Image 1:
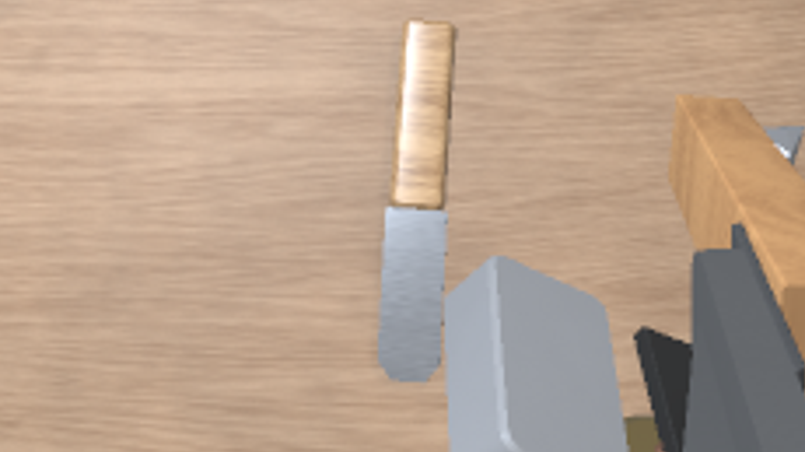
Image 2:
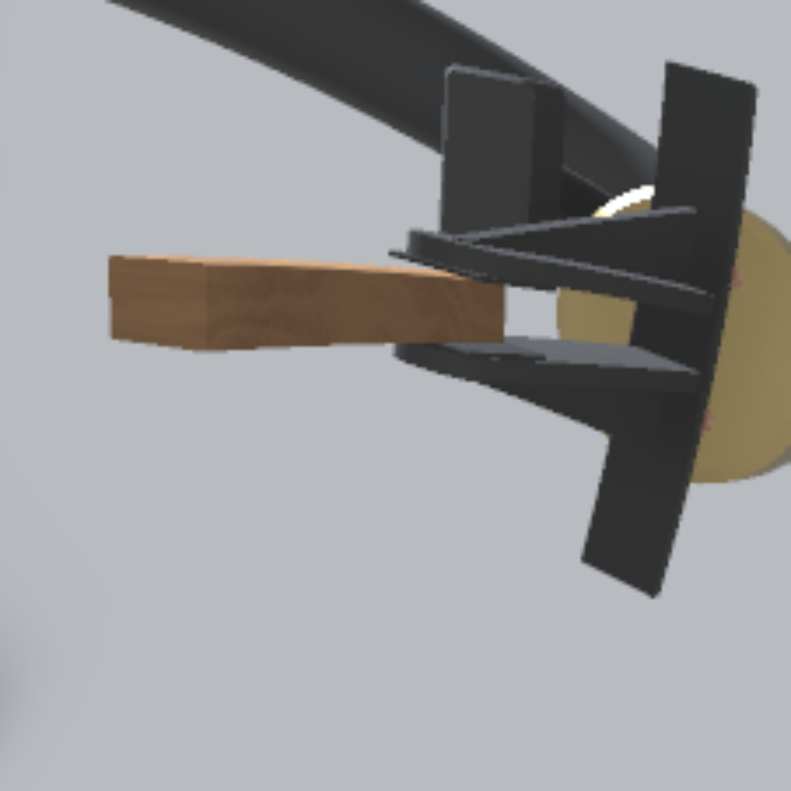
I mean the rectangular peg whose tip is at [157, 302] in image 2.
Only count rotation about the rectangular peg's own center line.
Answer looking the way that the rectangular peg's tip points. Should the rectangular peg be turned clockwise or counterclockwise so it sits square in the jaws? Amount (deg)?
counterclockwise, 7 deg

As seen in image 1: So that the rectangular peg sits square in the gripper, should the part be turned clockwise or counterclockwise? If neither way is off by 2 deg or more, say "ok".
counterclockwise
